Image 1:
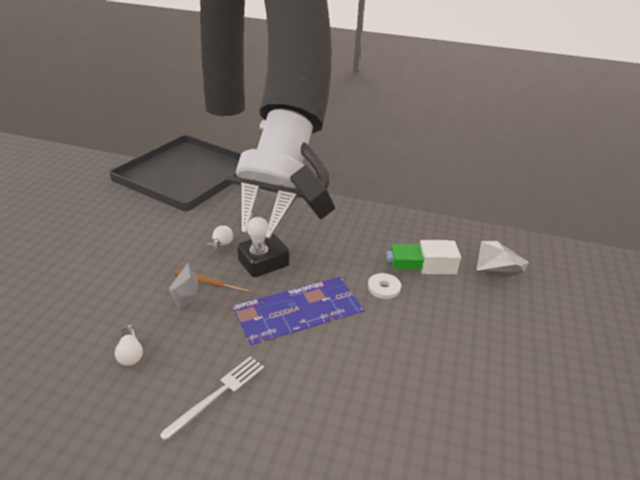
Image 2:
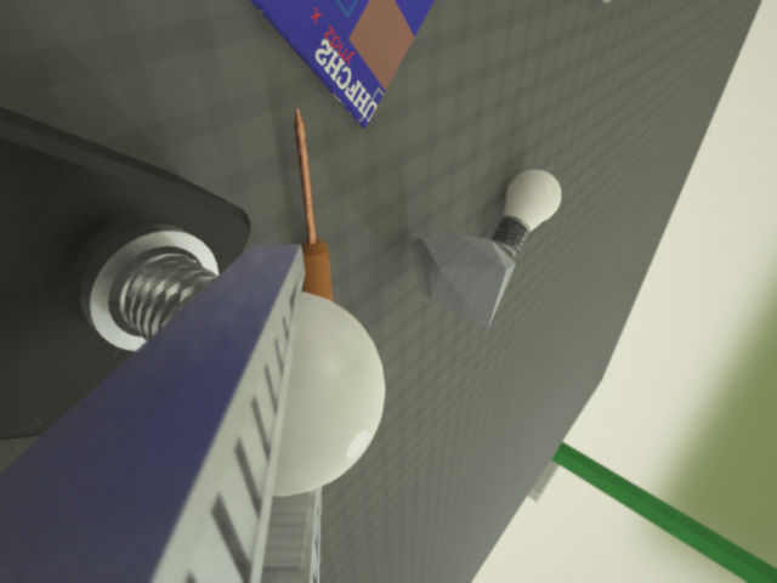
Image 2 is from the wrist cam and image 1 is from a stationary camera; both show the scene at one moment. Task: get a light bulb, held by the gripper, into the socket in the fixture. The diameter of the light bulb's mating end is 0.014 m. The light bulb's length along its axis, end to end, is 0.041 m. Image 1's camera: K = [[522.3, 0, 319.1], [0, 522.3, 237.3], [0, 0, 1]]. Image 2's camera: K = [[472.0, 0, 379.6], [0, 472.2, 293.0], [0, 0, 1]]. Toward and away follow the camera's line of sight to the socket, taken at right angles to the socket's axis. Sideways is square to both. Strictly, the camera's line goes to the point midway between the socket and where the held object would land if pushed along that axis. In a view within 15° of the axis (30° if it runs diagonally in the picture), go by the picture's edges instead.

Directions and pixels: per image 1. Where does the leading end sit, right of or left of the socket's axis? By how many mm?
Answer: Left, 0.1 mm
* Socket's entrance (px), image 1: [258, 249]
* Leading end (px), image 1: [258, 249]
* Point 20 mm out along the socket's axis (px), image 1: [258, 234]
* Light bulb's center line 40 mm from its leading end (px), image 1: [257, 220]
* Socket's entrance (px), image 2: [160, 292]
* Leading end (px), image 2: [163, 292]
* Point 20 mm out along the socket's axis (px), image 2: [238, 353]
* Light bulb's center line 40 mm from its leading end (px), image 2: [348, 437]
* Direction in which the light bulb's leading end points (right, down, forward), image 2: [-0.76, -0.41, 0.51]
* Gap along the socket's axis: 0.2 mm
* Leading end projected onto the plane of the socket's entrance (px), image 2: [162, 292]
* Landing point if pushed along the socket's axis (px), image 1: [258, 249]
